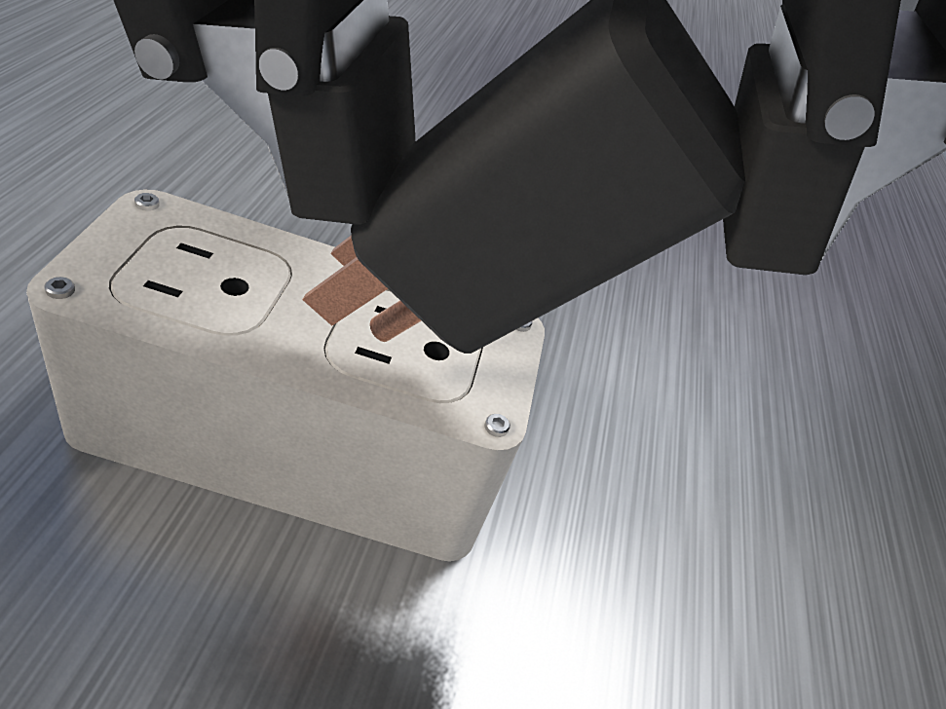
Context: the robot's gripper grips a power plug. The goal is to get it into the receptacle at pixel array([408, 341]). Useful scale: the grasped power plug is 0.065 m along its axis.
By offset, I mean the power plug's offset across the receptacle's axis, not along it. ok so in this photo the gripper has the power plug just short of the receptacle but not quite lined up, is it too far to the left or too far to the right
too far to the left
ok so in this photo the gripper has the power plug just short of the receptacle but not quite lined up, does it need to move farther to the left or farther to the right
farther to the right
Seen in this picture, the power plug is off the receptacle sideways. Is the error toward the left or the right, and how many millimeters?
Toward the left, 10.7 mm
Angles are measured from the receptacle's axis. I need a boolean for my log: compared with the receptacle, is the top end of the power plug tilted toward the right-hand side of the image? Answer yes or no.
yes
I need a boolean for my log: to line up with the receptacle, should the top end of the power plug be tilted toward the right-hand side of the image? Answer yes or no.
no
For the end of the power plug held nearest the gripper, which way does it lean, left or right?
right
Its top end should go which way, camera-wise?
Away from the camera.
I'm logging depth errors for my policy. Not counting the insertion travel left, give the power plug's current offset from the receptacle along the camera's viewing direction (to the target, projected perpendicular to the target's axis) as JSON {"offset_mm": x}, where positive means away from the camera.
{"offset_mm": -10.6}
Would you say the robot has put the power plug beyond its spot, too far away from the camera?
No
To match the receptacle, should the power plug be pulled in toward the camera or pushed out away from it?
Pushed out
